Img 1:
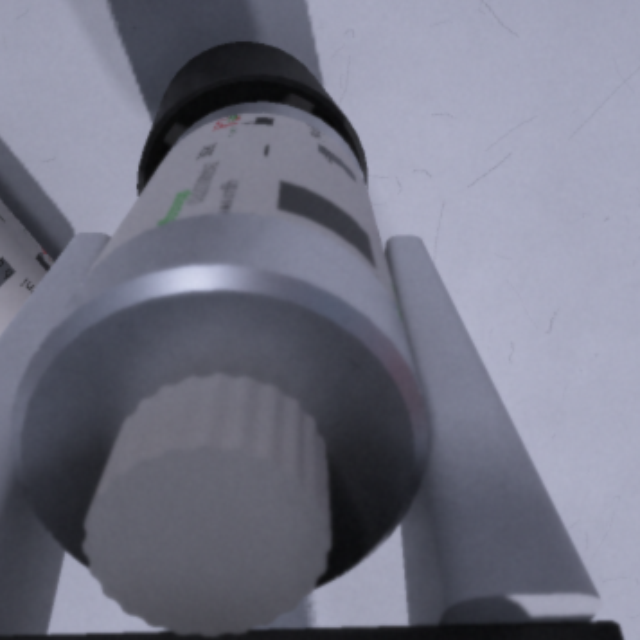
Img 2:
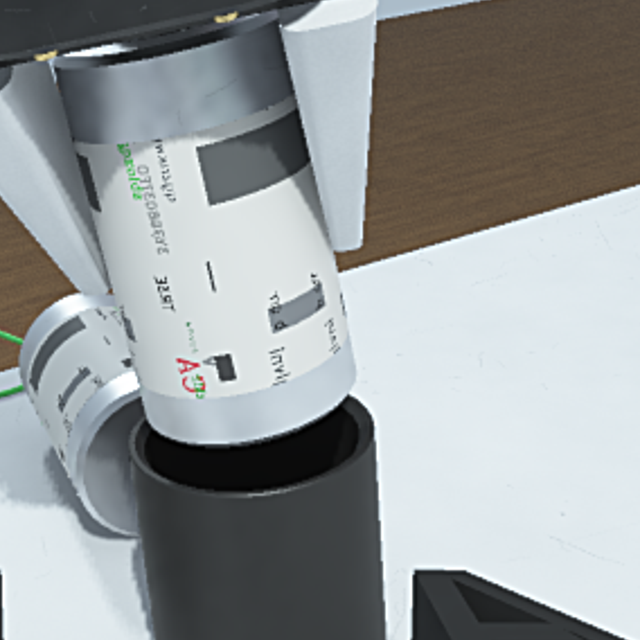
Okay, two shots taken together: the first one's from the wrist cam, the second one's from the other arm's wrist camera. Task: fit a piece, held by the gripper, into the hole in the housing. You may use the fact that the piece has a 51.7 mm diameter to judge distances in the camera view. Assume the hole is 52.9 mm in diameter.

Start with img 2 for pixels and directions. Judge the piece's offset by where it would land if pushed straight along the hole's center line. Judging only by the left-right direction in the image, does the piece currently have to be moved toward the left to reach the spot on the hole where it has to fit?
Yes
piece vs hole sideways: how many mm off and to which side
1.2 mm, right
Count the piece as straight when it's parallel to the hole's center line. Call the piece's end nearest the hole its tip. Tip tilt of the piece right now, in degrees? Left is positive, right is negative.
-7°
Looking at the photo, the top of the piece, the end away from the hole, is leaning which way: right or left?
left
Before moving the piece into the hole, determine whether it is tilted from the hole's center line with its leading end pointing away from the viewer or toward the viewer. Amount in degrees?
0°
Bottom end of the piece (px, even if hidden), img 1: [263, 202]
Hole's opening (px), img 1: [256, 188]
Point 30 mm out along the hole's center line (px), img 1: [263, 233]
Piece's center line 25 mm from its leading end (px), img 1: [256, 243]
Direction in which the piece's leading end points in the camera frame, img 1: [-0.05, -0.32, 0.95]
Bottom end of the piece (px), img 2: [252, 395]
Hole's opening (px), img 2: [250, 430]
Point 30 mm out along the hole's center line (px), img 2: [239, 317]
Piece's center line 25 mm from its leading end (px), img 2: [230, 301]
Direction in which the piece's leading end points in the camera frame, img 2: [0.22, 0.92, 0.34]
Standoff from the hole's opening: 0.94 cm
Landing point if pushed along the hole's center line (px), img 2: [255, 430]
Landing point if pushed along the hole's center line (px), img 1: [261, 189]
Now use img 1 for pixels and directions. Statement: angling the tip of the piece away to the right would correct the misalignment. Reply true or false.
false
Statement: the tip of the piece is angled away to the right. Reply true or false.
true
